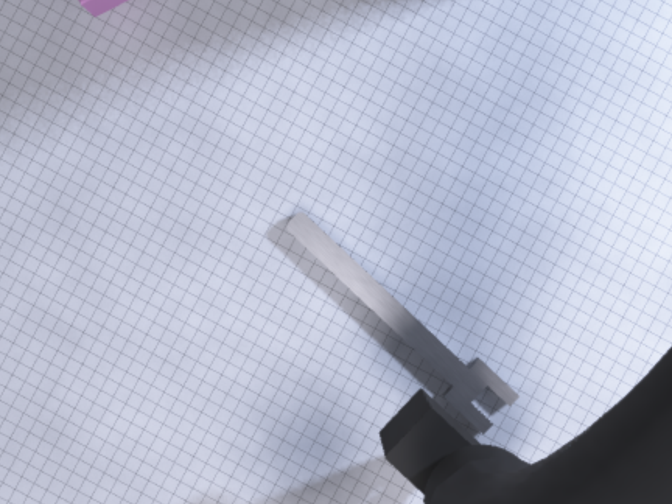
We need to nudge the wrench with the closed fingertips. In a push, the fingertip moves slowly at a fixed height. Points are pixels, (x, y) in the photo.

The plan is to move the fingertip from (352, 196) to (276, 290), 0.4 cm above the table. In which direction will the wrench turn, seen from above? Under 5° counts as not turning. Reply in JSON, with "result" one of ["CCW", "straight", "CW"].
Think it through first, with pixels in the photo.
In the photo, it goes mostly down.
The center of mass is at (406, 325).
The push's line passes left of the center of mass.
Pushing down, left of the center of mass, turns it counterclockwise.
Answer: {"result": "CCW"}
